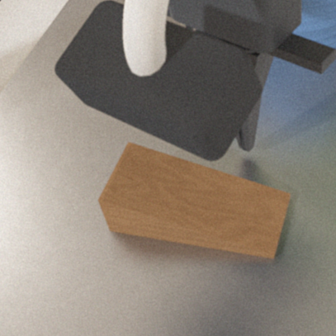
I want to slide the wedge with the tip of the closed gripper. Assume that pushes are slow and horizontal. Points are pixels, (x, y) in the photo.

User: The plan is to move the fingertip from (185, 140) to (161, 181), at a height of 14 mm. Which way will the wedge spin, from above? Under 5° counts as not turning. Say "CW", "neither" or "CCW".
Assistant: CCW

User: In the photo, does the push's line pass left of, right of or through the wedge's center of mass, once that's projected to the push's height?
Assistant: Left of it

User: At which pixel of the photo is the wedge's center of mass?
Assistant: (178, 200)

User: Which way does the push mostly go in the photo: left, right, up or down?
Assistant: down
